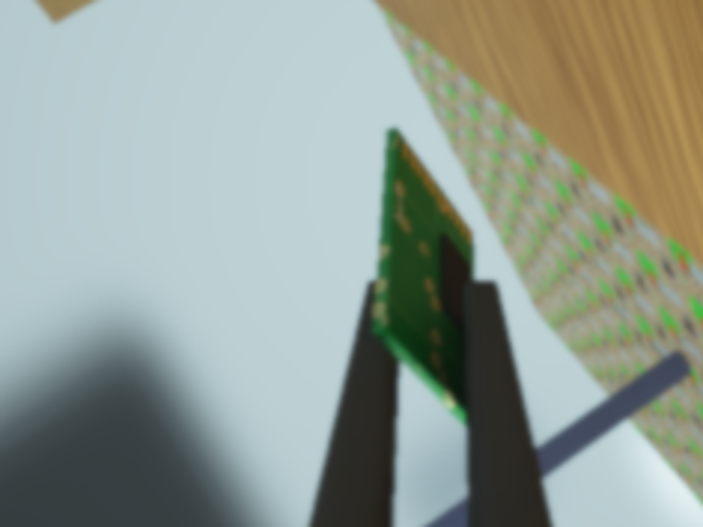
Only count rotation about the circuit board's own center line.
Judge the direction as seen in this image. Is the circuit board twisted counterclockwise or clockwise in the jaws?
Counterclockwise
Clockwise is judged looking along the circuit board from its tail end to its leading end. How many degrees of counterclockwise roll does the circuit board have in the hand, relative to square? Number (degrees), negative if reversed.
28
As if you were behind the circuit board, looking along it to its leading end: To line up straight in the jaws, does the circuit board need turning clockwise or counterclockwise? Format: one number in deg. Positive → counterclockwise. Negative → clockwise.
-28
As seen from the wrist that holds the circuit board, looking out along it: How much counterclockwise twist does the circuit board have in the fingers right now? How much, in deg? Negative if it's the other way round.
28
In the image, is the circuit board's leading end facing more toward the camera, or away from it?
Away
